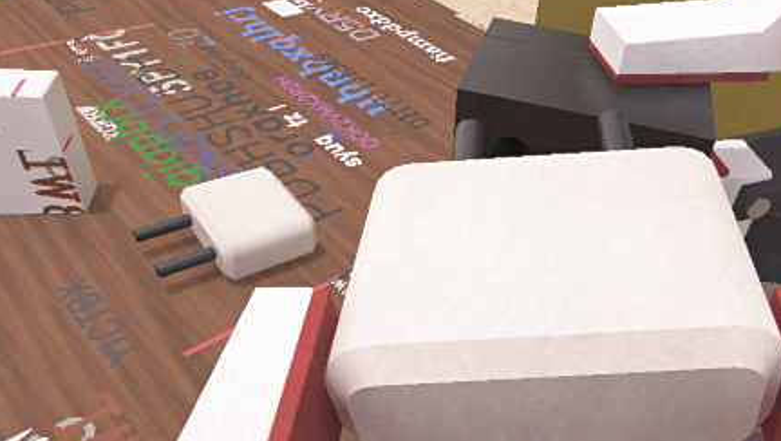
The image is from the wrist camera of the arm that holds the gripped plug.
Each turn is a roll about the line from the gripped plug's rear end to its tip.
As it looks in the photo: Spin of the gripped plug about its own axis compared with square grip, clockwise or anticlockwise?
Anticlockwise
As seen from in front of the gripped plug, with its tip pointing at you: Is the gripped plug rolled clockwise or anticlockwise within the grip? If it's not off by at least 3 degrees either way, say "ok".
Clockwise
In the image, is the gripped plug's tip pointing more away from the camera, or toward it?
Away
